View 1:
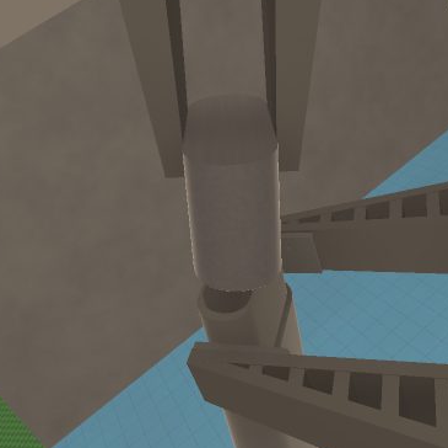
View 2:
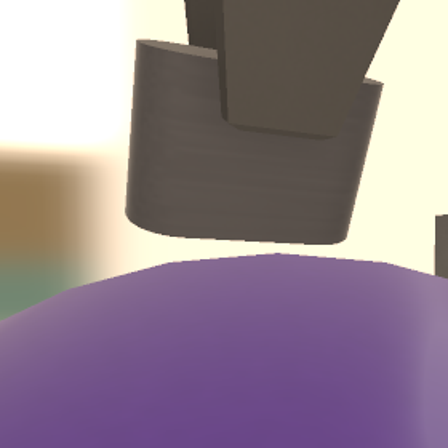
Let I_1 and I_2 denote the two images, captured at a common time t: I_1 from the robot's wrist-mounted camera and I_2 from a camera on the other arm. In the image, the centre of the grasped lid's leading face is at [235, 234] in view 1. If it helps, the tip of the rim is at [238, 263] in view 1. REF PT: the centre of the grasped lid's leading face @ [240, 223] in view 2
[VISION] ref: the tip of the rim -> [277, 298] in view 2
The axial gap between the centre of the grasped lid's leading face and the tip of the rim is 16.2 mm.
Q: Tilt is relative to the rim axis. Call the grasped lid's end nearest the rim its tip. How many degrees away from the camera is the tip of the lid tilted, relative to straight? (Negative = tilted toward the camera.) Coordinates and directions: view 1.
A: -7°
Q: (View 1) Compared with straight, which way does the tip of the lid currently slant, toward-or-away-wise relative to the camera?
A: Toward the camera
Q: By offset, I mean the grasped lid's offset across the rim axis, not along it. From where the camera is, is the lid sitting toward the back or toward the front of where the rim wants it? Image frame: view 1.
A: front
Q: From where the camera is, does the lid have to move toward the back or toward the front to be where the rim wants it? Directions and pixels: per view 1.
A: back
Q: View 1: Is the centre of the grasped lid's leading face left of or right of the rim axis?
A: Right
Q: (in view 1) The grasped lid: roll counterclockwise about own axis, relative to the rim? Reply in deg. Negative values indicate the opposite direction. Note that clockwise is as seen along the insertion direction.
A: 19
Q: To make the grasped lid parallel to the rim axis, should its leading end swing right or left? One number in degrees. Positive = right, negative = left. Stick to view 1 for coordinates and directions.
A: 8
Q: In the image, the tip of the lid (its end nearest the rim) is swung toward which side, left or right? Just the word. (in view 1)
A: left
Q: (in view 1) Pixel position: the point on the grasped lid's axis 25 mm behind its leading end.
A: [228, 135]
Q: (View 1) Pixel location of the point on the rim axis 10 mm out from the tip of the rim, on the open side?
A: [231, 234]
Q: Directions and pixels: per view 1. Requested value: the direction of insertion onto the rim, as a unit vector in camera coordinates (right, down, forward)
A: [0.22, 0.86, 0.45]
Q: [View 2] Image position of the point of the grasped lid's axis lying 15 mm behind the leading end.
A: [253, 140]
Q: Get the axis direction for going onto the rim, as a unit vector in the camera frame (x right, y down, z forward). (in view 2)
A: [0.00, 0.93, 0.36]
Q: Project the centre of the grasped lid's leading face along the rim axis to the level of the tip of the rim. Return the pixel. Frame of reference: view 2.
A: [242, 305]
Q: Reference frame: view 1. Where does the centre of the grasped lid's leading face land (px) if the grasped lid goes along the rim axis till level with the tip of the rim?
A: [247, 284]
